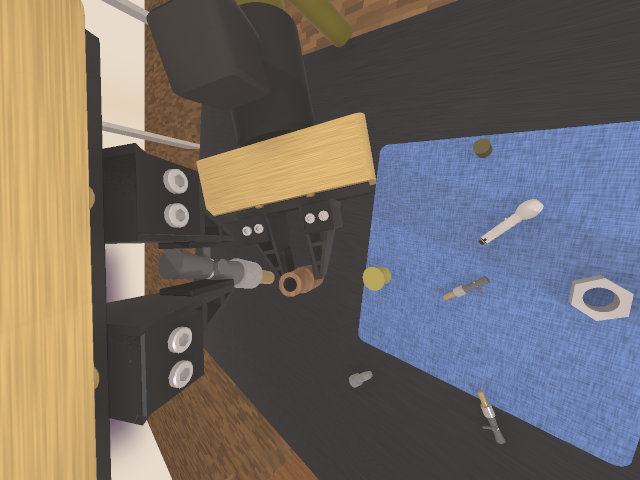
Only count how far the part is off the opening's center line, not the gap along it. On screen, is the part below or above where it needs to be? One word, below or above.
above

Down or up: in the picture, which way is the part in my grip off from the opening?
up

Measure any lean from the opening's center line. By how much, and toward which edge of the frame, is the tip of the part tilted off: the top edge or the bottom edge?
12° toward the bottom edge

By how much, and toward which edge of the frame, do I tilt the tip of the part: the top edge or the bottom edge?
12° toward the top edge

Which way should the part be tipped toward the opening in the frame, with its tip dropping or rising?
rising

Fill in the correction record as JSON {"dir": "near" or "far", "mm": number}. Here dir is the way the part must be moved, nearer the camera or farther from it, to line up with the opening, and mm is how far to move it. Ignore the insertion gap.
{"dir": "near", "mm": 8}

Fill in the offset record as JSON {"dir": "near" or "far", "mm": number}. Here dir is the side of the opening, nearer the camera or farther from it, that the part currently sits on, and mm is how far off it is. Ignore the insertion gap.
{"dir": "far", "mm": 8}

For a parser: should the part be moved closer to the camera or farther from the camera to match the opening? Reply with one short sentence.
It should be moved closer to the camera.
